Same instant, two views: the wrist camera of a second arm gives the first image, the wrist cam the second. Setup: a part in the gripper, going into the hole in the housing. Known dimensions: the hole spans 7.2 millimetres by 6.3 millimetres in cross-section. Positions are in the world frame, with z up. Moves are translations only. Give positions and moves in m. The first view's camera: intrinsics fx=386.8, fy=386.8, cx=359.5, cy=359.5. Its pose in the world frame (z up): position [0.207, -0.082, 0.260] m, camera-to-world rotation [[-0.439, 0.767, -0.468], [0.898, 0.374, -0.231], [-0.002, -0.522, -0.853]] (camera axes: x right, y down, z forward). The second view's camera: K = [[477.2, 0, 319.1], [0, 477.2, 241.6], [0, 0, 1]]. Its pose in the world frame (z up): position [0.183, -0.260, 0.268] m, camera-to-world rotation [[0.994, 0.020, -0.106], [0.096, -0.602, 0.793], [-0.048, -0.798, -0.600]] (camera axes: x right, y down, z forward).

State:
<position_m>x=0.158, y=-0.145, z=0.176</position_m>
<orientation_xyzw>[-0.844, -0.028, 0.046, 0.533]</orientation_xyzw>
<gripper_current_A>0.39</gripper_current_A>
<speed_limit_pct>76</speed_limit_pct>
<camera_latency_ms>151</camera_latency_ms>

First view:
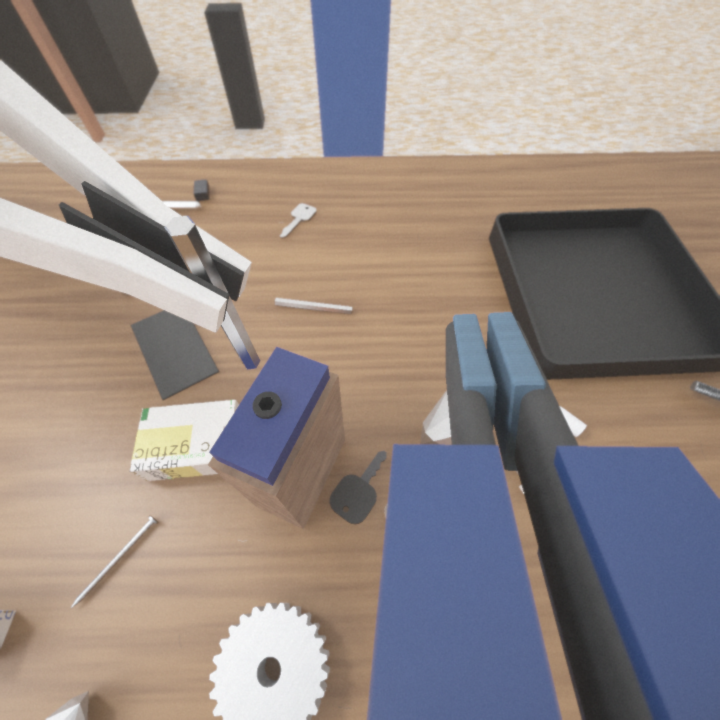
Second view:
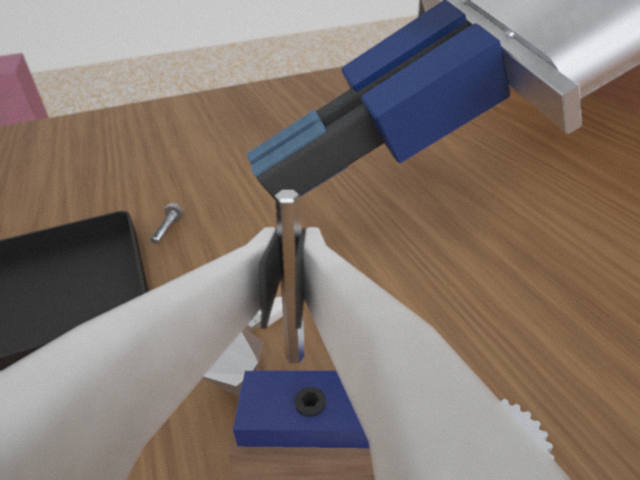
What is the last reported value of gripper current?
0.39 A

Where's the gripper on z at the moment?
0.176
